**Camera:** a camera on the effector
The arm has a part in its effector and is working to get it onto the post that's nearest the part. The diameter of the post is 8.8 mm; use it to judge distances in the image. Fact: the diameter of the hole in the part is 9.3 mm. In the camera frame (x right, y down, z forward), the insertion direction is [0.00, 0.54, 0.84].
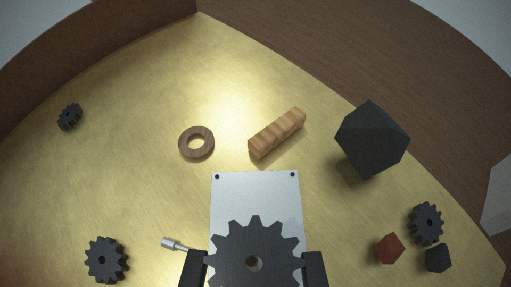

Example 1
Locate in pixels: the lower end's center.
(254, 263)
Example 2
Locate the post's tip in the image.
(251, 260)
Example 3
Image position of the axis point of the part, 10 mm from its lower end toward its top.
(254, 263)
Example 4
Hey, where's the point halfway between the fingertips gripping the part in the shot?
(254, 257)
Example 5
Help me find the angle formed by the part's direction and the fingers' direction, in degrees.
57°
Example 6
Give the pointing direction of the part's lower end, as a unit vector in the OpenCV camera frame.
[0.00, 0.54, 0.84]
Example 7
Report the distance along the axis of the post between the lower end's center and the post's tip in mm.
Unclear when looking along the axis: roughly 8 to 22 mm. A look from the side would help.
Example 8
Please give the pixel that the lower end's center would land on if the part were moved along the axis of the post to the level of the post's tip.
(254, 264)
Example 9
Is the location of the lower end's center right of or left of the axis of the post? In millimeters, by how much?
right, 1.9 mm
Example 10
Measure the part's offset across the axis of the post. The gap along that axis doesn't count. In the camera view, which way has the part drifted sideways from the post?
To the right
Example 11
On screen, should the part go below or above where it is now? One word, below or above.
above
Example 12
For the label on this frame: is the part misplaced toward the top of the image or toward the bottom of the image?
Bottom
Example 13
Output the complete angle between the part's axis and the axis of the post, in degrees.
0°
